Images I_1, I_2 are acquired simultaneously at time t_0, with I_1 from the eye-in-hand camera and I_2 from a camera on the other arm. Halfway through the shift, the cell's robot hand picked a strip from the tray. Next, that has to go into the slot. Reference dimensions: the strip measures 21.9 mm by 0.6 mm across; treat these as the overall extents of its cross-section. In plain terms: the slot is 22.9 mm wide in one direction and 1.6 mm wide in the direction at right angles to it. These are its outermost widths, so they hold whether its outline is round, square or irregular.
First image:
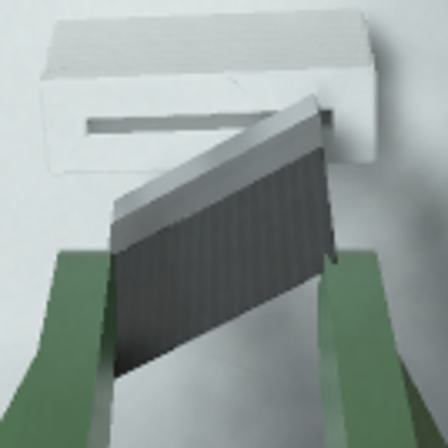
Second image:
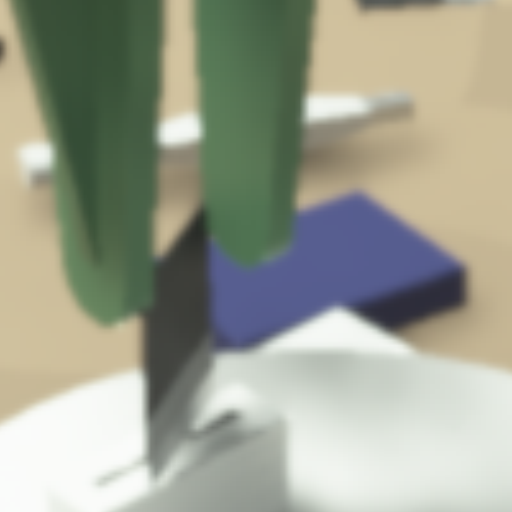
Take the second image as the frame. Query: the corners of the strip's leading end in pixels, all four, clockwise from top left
(209, 395), (213, 396), (151, 492), (147, 491)
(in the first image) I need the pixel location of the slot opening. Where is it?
(209, 123)
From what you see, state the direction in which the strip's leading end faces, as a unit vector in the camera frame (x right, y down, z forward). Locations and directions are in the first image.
[0.00, -0.36, 0.93]
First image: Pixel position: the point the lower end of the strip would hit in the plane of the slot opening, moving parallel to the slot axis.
(214, 141)
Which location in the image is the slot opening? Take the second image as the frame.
(168, 447)
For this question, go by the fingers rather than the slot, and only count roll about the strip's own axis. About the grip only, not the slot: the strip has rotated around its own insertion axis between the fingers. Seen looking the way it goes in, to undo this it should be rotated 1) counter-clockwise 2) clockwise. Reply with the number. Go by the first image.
2
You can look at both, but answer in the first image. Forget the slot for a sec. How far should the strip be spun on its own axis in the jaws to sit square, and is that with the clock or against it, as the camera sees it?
31 degrees with the clock
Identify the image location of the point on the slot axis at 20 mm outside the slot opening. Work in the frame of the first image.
(207, 238)
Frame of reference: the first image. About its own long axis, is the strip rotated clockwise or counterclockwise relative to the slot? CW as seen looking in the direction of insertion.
counterclockwise
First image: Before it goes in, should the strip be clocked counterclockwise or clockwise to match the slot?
clockwise
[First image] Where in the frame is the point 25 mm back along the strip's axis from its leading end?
(213, 303)
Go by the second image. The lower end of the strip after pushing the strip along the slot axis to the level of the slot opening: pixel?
(181, 452)
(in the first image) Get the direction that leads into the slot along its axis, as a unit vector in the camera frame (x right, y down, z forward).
[0.00, -0.36, 0.93]
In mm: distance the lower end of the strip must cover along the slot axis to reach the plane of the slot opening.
1.5 mm
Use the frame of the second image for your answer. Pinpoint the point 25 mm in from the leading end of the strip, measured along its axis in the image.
(175, 263)
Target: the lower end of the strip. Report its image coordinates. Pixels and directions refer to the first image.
(214, 149)
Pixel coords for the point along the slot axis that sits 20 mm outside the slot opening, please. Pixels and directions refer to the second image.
(163, 306)
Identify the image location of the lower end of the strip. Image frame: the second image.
(181, 442)
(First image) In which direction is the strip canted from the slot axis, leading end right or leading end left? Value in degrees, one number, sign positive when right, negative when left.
0
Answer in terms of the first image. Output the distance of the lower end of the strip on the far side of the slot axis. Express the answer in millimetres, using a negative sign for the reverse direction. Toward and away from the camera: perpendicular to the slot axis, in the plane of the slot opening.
1.9
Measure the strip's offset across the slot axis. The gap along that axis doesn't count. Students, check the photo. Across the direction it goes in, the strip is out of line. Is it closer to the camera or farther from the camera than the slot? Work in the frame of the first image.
Farther
